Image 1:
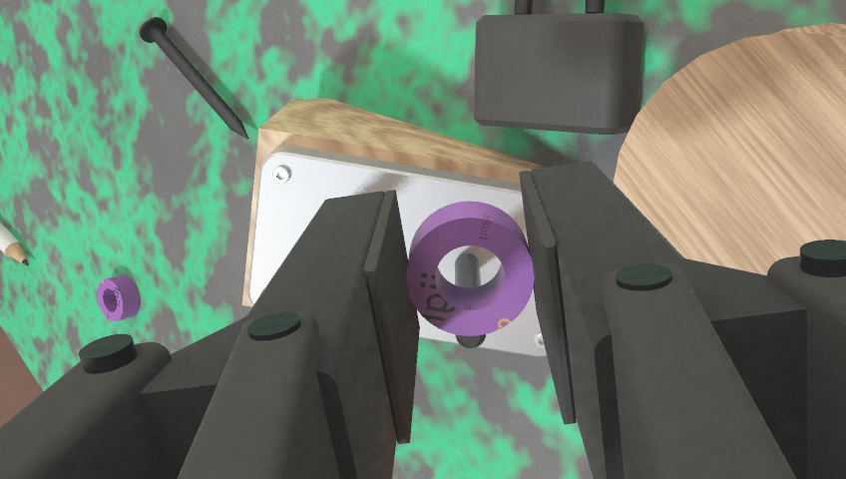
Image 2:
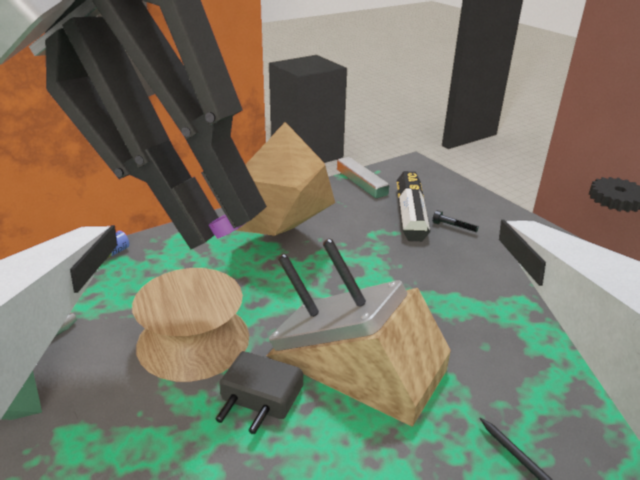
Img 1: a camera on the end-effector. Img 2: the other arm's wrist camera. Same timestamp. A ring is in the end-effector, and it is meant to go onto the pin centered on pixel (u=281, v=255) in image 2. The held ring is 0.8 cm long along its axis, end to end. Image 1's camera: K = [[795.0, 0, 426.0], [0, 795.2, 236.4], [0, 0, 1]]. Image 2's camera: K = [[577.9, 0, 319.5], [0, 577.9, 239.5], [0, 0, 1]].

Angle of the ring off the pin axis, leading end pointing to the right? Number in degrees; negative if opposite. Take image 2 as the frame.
0

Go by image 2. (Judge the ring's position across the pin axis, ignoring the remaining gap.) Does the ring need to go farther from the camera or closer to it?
Farther from the camera, by 22.5 mm.

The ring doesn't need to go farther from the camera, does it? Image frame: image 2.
Yes, it does.
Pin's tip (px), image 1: (470, 337)
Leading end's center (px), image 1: (468, 257)
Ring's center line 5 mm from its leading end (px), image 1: (469, 269)
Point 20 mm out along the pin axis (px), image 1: (473, 387)
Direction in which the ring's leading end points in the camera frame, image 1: [0.03, -0.33, 0.94]
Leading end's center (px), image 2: (232, 230)
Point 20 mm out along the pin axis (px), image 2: (264, 225)
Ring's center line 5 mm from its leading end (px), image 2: (227, 222)
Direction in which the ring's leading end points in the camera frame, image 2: [0.47, 0.86, 0.19]
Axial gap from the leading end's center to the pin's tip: 29.1 mm
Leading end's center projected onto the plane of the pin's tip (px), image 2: (259, 276)
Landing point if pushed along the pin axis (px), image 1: (465, 203)
